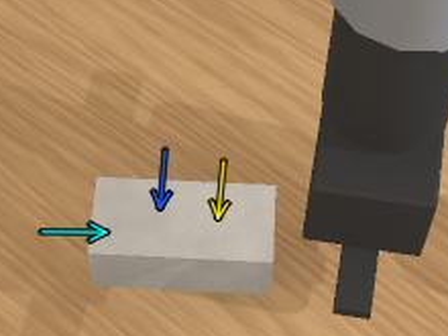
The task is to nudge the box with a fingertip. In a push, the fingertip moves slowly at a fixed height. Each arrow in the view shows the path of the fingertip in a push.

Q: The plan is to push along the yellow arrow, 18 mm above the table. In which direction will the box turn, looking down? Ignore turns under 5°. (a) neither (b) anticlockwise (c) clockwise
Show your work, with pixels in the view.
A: The push goes from (223, 160) to (218, 218).
In the view, it goes mostly down.
The center of mass is at (183, 236).
The push's line passes right of the center of mass.
Pushing down, right of the center of mass, turns it clockwise.
Answer: c
